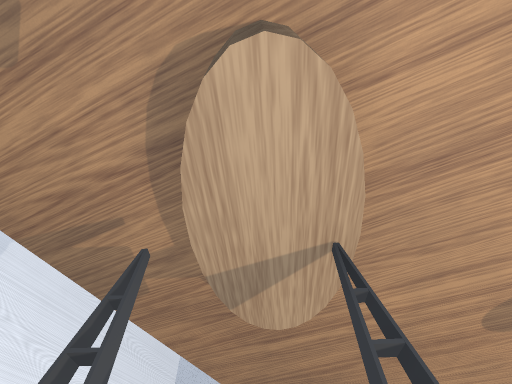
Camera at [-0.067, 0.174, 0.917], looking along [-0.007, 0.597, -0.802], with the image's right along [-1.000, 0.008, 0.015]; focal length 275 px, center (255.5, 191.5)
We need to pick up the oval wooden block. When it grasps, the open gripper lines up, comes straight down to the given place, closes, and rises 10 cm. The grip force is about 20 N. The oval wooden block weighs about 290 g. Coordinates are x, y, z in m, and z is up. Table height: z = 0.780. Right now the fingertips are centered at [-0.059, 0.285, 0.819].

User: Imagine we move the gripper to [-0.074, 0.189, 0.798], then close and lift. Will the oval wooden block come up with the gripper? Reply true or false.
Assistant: false

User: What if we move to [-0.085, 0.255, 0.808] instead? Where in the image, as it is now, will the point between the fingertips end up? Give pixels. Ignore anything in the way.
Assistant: [291, 191]
